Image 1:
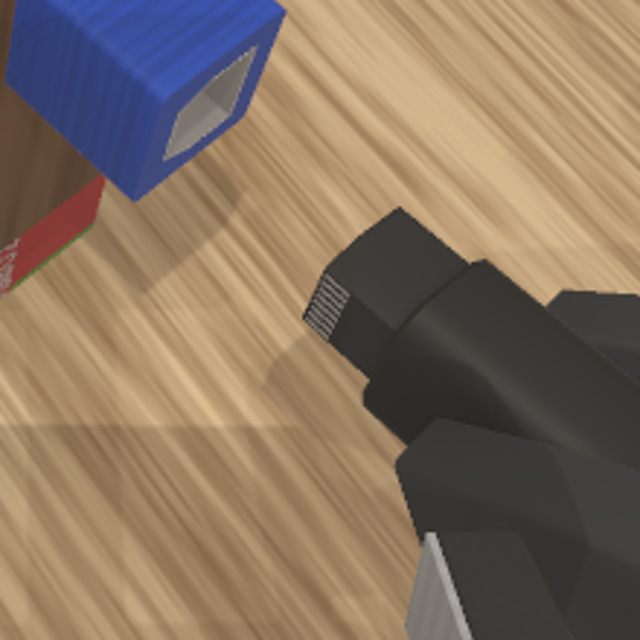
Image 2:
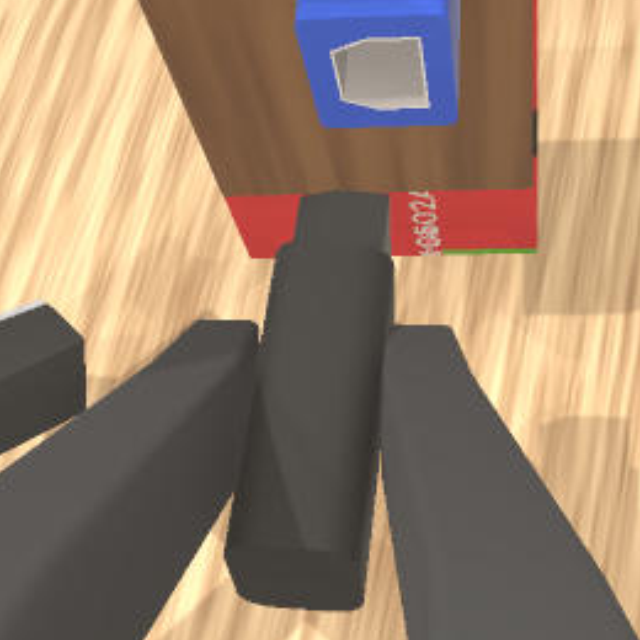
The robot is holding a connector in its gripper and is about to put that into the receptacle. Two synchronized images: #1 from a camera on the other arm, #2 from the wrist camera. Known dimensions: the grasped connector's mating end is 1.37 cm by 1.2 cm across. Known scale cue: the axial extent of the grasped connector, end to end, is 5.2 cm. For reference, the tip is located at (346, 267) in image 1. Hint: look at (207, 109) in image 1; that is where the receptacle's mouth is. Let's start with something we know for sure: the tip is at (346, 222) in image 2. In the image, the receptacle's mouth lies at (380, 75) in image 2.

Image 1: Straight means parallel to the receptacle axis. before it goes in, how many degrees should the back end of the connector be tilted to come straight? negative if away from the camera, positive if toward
-6°
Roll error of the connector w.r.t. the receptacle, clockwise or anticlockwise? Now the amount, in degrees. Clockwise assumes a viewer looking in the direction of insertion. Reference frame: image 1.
Clockwise, 6°
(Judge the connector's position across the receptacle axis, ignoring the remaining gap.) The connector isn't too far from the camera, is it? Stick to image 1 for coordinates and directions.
No, it isn't.
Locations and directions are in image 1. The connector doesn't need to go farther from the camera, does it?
Yes, it does.
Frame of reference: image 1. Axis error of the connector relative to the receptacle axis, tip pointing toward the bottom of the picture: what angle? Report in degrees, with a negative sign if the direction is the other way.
+1
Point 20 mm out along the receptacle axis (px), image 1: (333, 220)
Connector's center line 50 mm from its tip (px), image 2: (298, 562)
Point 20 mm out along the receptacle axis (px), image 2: (374, 190)
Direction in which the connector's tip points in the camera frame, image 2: [0.07, -0.88, 0.46]
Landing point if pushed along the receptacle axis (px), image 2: (356, 76)
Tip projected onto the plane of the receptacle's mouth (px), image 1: (187, 125)
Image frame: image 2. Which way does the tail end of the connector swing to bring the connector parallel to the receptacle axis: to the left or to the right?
Right
